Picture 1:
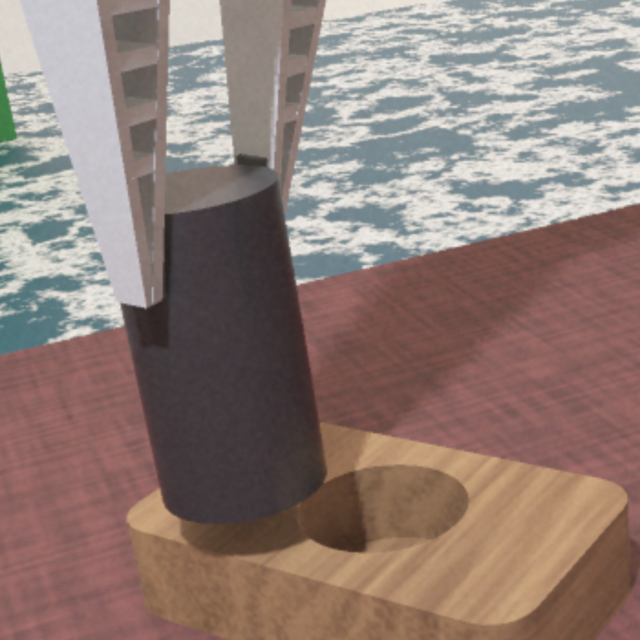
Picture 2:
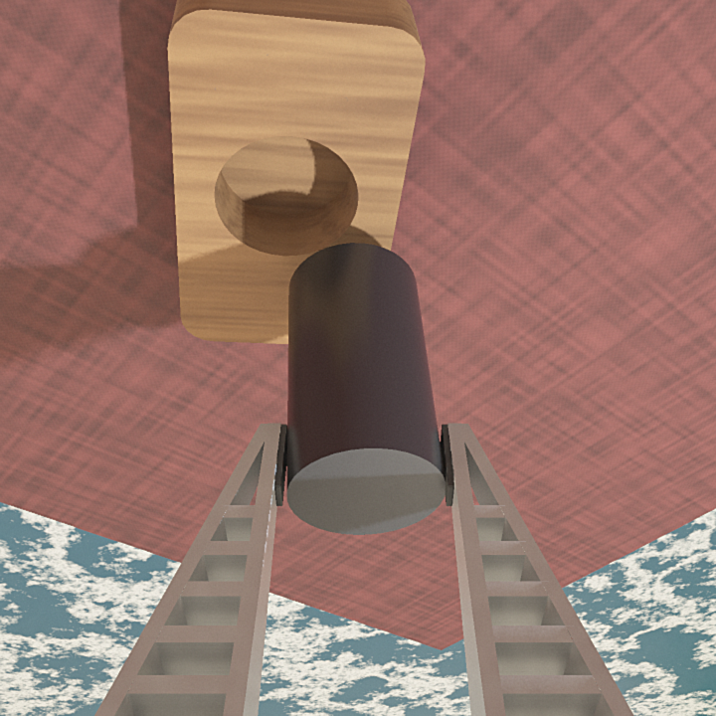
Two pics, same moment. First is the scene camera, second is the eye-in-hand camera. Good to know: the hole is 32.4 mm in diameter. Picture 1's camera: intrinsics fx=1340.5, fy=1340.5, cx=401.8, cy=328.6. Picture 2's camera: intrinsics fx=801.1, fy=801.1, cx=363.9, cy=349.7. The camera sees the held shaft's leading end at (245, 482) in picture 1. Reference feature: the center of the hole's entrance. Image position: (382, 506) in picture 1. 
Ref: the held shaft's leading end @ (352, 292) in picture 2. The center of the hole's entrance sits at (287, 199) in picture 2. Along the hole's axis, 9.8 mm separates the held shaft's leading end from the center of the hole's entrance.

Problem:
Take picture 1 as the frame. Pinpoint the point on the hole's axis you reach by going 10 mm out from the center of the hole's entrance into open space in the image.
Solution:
(377, 459)

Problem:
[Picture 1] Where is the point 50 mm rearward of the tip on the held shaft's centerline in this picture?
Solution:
(195, 220)

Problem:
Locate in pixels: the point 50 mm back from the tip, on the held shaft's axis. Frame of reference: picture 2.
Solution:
(365, 470)

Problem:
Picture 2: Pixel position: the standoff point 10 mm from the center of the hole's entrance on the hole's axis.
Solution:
(287, 226)

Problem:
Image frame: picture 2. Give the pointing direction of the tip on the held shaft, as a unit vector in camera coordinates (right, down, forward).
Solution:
[-0.06, -0.74, 0.67]

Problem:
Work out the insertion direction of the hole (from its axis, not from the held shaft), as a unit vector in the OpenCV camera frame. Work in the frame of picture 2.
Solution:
[-0.07, -0.71, 0.70]

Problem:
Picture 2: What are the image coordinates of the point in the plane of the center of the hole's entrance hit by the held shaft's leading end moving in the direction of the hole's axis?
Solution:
(350, 265)

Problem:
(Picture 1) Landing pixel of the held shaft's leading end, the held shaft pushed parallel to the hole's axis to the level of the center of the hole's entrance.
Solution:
(252, 529)

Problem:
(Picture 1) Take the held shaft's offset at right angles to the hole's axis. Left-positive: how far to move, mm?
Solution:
-24 mm

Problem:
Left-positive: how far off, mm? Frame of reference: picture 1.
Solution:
24 mm

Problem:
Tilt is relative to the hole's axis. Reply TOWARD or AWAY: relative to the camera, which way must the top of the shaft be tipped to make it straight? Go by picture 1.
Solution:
TOWARD

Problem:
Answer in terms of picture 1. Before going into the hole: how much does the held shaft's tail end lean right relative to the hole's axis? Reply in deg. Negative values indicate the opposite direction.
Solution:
-1

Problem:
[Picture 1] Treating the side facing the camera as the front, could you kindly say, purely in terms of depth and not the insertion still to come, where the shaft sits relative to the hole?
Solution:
In front of it

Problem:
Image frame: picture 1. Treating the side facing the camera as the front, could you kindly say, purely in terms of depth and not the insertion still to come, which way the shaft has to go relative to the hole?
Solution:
Toward the back

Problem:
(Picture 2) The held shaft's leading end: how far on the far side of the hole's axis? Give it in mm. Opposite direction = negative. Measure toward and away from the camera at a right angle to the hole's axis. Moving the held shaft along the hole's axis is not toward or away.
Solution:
20

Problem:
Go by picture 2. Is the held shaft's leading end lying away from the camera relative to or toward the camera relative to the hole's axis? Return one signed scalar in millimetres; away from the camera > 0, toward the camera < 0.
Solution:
20

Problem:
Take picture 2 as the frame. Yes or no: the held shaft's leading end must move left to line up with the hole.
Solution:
yes

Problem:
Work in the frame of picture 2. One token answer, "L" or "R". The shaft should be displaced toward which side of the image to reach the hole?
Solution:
L
